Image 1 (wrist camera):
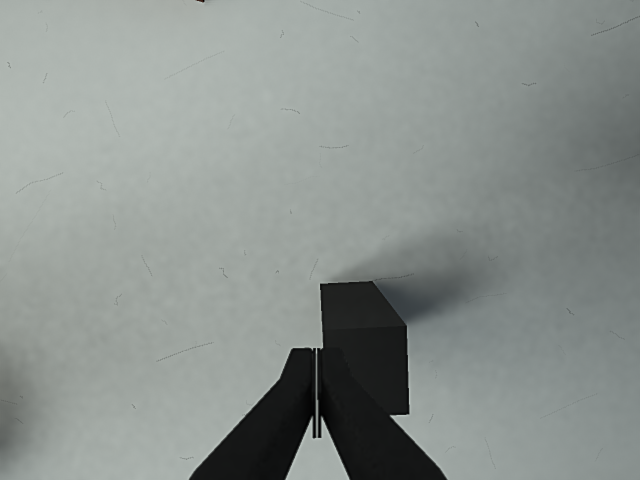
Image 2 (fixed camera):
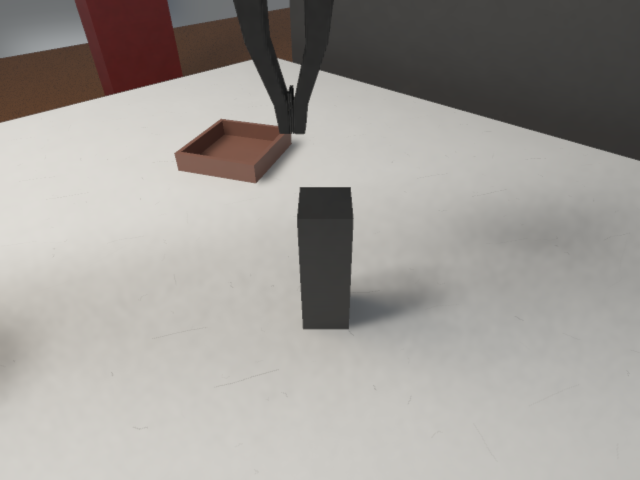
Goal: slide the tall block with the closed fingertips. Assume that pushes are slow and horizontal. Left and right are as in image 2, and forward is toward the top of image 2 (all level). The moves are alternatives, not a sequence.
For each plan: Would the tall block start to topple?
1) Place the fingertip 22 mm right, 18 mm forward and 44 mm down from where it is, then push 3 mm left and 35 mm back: Yes
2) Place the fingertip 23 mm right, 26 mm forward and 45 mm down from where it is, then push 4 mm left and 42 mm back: Yes
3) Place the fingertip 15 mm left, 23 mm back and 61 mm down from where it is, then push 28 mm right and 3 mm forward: Yes
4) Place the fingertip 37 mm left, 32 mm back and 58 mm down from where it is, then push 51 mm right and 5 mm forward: Yes
